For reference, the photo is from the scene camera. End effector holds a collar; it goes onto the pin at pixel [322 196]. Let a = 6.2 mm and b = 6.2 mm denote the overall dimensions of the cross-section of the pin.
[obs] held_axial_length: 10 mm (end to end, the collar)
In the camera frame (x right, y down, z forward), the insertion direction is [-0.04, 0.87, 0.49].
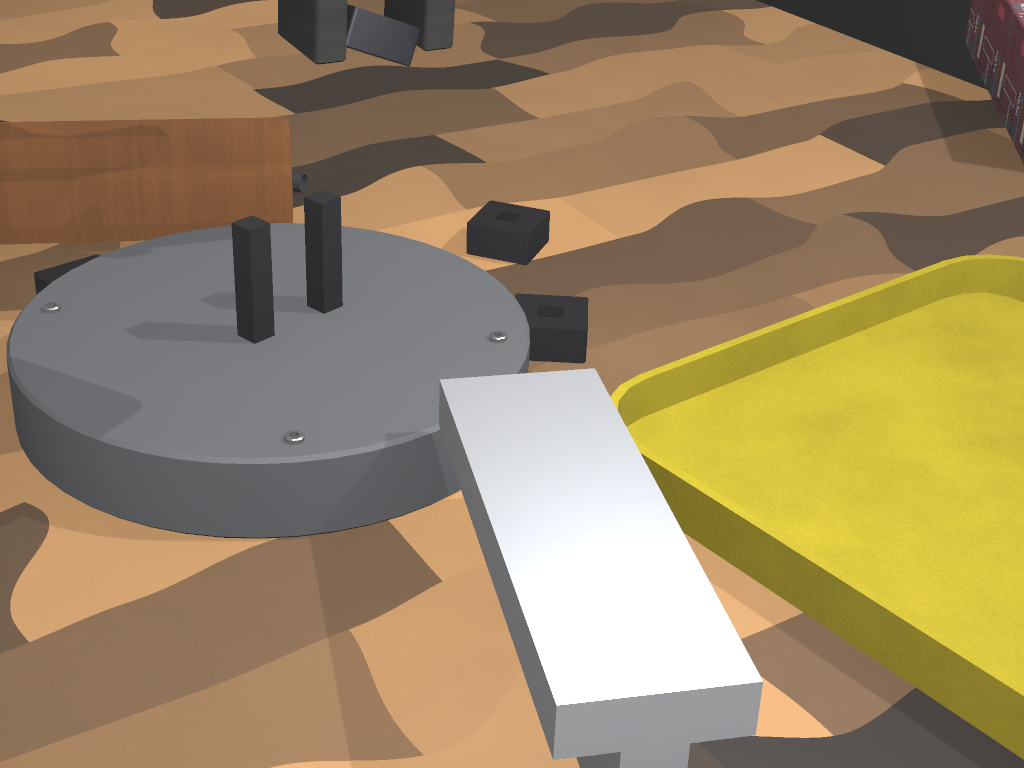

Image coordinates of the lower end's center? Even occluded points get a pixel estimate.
(360, 51)
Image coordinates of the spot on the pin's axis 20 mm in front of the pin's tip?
(320, 117)
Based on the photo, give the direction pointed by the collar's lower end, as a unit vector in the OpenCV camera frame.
[-0.29, 0.94, 0.16]
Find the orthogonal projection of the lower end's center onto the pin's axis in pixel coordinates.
(320, 100)
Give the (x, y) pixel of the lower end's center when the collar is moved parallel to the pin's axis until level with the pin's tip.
(361, 141)
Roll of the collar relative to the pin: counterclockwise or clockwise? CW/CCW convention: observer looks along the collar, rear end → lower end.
Clockwise
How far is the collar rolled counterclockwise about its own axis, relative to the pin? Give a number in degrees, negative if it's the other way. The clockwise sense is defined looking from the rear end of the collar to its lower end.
-18
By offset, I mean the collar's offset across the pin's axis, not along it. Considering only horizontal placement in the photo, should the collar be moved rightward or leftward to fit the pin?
It should be moved leftward.
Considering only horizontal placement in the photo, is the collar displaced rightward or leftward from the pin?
It's displaced rightward.
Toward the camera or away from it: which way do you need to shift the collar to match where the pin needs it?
Toward
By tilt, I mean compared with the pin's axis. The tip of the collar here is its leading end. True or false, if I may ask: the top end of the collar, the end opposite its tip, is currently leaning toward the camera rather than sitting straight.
False
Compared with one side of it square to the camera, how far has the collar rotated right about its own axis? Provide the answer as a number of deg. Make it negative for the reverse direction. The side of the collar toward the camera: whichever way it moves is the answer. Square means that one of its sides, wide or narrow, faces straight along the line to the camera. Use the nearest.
28
